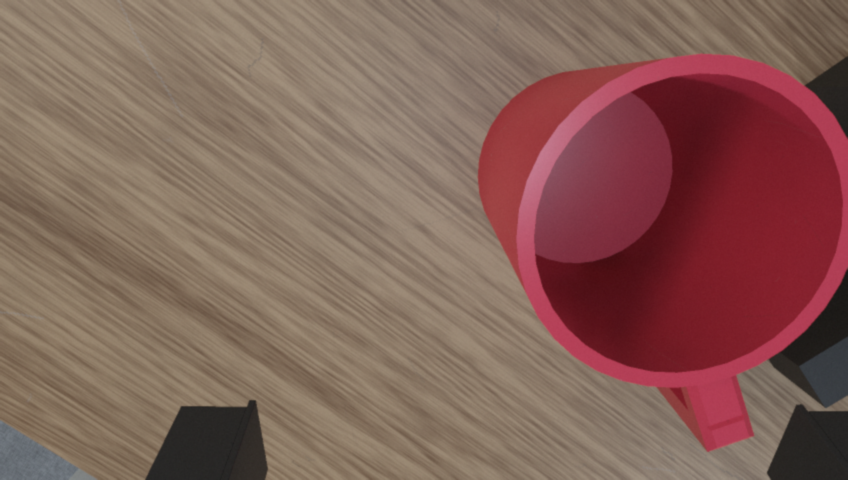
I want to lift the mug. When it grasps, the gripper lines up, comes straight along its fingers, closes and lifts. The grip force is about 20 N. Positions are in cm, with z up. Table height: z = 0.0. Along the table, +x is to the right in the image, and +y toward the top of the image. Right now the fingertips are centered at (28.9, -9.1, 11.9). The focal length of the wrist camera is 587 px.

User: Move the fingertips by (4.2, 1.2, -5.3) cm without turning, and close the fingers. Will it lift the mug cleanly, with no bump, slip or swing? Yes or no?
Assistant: Yes

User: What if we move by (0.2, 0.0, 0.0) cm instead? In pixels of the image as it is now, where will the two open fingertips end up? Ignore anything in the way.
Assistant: (277, 434) and (794, 438)

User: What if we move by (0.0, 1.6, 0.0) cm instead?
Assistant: (255, 339) and (795, 344)
